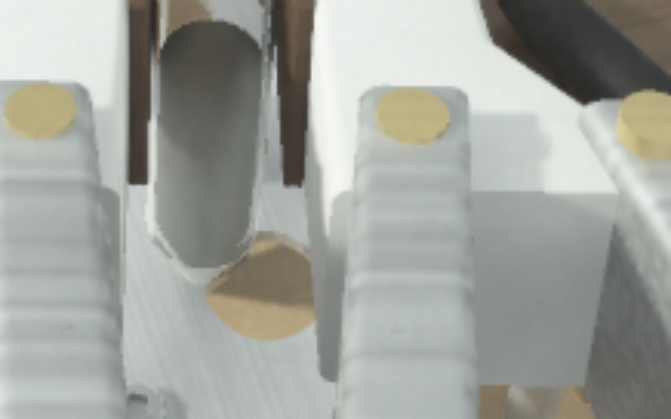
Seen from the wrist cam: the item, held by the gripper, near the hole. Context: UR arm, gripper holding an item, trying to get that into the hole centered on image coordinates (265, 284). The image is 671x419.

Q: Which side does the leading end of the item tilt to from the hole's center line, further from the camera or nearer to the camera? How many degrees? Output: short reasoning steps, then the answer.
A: Leading end at (199, 273)
30 mm back along its center line: (210, 74)
If it were straight, that would be at (206, 74)
The difference has a component of 0.1 px further from the camera
At about 9.91 px/mm, that's 0.1 / 9.91 = 0.0 mm
Its back end leans asin(0.0 / 30) = 0° that way
Answer: 0°
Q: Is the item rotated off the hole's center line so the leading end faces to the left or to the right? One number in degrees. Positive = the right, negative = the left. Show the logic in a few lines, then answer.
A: Leading end at (199, 273)
30 mm back along its center line: (210, 74)
If it were straight, that would be at (206, 74)
The difference has a component of 4.4 px to the right
At about 12.2 px/mm, that's 4.4 / 12.2 = 0.4 mm
Its back end leans asin(0.4 / 30) = 1° that way, so its leading end points to the left
Answer: -1
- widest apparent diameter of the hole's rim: 122 px
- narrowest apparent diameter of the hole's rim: 108 px
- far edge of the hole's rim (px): (267, 231)
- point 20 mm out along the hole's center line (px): (275, 158)
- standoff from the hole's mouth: 1.6 mm
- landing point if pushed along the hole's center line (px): (199, 283)
